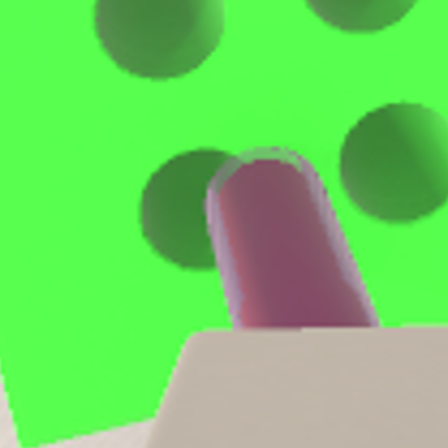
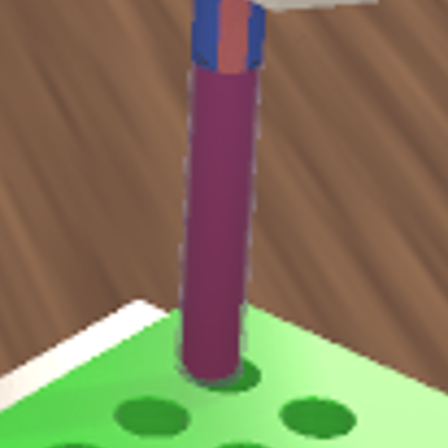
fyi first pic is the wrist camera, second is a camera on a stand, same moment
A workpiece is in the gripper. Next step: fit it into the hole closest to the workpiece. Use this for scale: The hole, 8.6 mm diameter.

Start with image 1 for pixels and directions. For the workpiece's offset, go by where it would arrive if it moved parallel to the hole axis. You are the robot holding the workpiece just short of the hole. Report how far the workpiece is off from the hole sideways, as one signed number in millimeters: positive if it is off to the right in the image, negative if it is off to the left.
+4 mm
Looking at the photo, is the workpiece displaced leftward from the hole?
No
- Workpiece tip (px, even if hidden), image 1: [264, 198]
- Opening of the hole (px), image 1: [205, 210]
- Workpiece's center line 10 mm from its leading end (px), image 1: [282, 256]
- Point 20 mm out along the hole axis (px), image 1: [235, 326]
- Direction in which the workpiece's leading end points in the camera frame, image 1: [-0.15, -0.26, 0.96]
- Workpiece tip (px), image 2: [209, 372]
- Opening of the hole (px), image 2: [224, 372]
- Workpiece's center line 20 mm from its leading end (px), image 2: [217, 222]
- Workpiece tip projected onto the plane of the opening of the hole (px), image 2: [207, 387]
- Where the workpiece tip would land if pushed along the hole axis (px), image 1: [260, 188]
